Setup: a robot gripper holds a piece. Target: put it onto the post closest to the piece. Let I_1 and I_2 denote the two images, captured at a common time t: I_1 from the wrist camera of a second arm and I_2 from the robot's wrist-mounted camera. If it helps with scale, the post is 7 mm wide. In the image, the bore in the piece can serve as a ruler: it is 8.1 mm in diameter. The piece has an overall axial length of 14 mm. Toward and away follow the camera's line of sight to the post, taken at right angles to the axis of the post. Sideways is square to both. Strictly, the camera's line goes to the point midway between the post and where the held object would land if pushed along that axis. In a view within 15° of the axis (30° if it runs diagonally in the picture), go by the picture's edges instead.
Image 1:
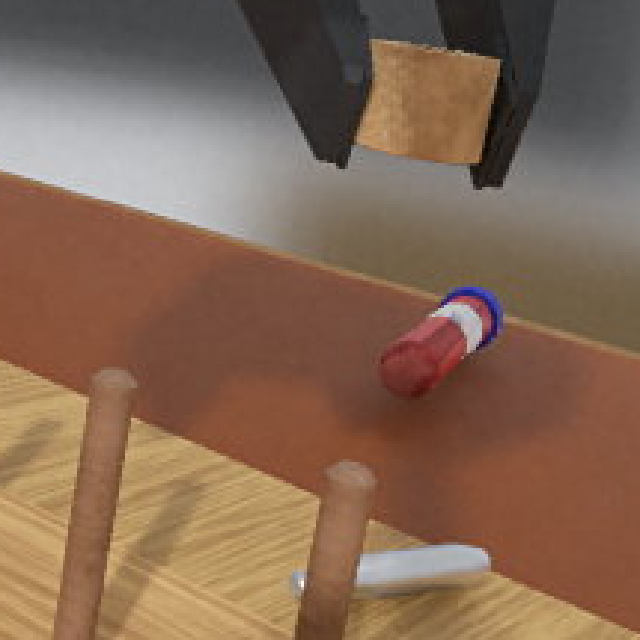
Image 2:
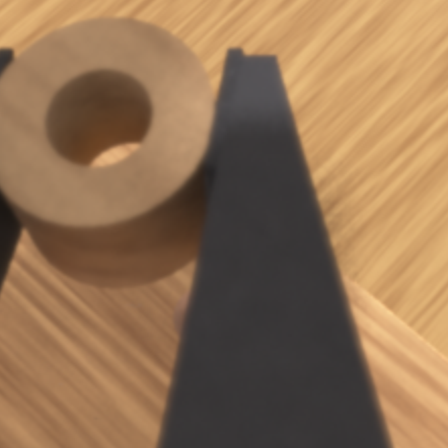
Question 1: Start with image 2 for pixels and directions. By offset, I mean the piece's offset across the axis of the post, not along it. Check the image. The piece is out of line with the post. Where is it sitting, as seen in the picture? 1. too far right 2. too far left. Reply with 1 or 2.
2

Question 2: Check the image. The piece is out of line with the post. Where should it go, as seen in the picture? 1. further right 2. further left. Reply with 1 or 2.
1

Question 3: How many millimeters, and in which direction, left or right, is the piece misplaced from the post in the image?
2.2 mm, left

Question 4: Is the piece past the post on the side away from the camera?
No

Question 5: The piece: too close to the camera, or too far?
Too close
